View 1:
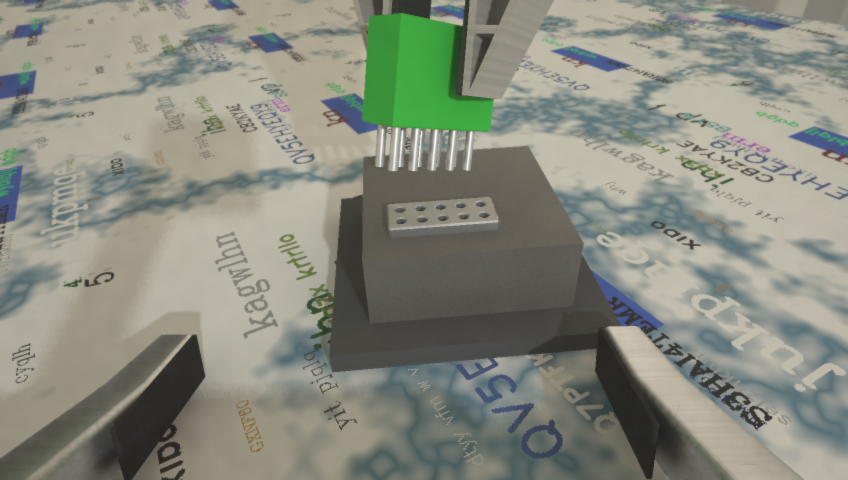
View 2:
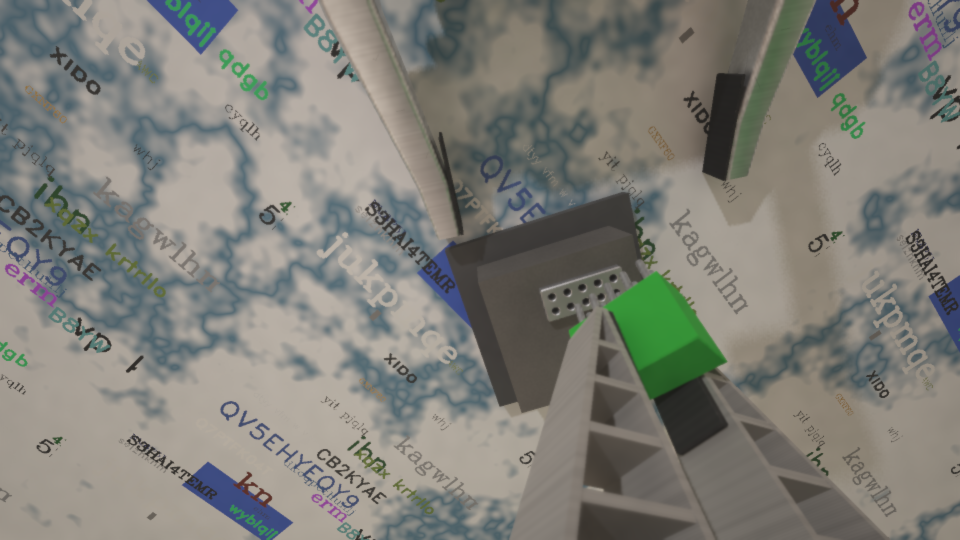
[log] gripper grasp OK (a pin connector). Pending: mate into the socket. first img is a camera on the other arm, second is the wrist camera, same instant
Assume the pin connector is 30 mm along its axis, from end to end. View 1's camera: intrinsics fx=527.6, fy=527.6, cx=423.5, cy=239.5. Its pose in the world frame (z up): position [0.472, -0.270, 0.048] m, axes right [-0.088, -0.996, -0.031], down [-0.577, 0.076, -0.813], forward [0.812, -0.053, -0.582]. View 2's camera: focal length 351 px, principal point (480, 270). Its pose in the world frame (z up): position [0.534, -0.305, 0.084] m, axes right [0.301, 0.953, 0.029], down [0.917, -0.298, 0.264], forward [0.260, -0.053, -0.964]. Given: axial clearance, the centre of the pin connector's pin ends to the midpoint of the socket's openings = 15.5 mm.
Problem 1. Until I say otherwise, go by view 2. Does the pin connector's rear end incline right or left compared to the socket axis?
Left
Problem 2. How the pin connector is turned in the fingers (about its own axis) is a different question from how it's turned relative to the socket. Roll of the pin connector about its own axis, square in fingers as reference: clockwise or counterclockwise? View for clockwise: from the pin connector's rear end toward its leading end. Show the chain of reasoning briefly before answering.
Across its leading end, its midline runs from (581, 312) to (647, 265)
Square in the fingers, that would run from (590, 317) to (637, 259)
So it's rolled about 19° clockwise
Answer: Clockwise
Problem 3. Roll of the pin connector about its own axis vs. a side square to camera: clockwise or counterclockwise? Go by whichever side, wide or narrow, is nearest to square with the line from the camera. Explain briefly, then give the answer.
Across its leading end, its midline runs from (581, 312) to (647, 265)
Square to the camera, that would run from (574, 304) to (653, 274)
So it's rolled about 20° counterclockwise
Answer: Counterclockwise
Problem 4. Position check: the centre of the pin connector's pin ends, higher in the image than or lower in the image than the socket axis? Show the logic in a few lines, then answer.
Leading end at (612, 290), socket at (584, 295)
Gap along the axis ≈ 15.5 mm
Pushed straight in, it lands at (593, 274)
Its miss has a component of 20.4 px up in the image
Scale that way ≈ 2.99 px/mm
Offset = 20.4 / 2.99 = 6.8 mm
Answer: Higher
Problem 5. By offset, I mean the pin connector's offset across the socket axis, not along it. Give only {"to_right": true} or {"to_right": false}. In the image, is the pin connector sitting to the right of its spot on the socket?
{"to_right": true}
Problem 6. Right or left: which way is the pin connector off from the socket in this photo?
It's off to the right.
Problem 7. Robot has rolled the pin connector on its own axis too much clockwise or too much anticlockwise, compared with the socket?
anticlockwise
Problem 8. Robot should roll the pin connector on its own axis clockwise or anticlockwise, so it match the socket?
clockwise
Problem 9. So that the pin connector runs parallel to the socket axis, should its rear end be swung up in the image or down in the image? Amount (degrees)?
21 deg up
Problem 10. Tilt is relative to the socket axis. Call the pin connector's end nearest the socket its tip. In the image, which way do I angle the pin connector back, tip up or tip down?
Tip down
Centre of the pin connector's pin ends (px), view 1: (424, 168)
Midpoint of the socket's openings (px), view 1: (441, 211)
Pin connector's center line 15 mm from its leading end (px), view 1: (430, 98)
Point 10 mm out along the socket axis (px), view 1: (441, 176)
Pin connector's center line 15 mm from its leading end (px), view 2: (630, 330)
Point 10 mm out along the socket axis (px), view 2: (595, 306)
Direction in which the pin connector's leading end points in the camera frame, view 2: [0.02, -0.60, 0.80]
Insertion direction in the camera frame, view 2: [-0.03, -0.26, 0.96]
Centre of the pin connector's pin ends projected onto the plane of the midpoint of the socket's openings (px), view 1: (426, 226)
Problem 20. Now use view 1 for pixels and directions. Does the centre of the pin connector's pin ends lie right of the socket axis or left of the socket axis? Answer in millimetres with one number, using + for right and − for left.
-3.8
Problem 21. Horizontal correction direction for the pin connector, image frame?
right
